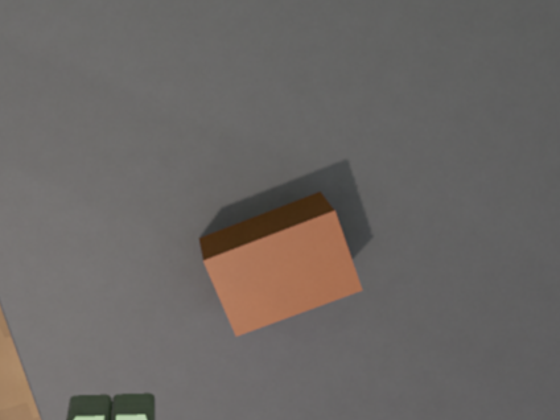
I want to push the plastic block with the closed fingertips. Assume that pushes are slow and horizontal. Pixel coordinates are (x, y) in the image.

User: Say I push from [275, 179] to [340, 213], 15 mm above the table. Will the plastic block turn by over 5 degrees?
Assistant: Yes
